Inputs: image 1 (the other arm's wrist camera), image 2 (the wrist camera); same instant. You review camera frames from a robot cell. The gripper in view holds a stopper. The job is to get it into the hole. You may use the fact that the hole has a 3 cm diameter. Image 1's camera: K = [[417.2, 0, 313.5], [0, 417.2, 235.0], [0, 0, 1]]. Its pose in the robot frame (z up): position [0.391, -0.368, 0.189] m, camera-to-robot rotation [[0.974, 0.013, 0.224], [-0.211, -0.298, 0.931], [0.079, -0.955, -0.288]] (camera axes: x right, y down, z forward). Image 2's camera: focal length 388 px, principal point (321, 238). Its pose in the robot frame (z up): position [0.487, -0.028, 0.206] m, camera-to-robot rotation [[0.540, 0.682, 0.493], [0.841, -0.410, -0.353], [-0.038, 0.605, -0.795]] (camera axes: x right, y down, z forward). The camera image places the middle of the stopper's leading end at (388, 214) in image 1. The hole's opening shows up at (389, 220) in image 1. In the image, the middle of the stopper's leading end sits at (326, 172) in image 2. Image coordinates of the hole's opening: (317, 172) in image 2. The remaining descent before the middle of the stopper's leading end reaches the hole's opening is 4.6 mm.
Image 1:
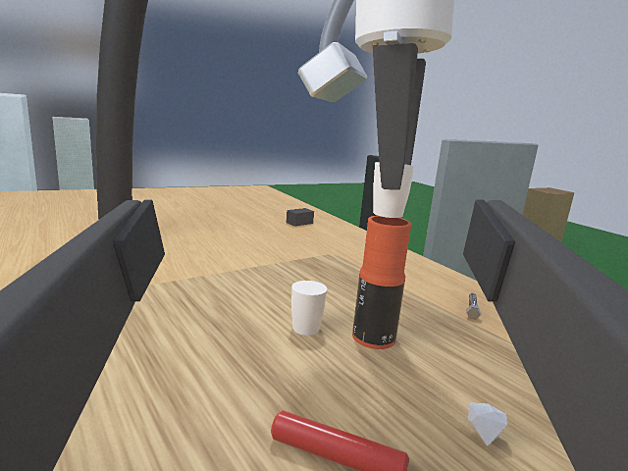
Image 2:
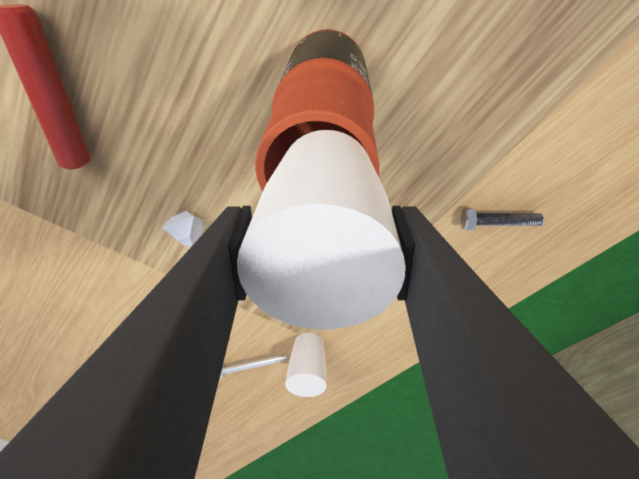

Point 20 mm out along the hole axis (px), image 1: (392, 196)
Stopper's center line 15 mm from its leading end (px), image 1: (390, 196)
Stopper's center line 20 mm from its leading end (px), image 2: (324, 214)
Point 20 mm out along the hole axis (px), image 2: (313, 212)
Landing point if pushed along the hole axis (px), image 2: (327, 165)
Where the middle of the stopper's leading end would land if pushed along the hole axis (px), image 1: (387, 219)
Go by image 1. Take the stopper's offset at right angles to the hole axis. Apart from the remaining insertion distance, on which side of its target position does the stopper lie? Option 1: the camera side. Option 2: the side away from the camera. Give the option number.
2
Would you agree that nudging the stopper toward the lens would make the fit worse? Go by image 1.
No
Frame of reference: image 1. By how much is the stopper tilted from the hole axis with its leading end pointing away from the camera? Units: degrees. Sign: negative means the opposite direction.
0
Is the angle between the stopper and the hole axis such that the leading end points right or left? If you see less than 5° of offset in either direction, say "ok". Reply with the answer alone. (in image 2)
ok
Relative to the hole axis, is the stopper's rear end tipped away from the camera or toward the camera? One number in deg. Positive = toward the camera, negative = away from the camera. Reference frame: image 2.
0
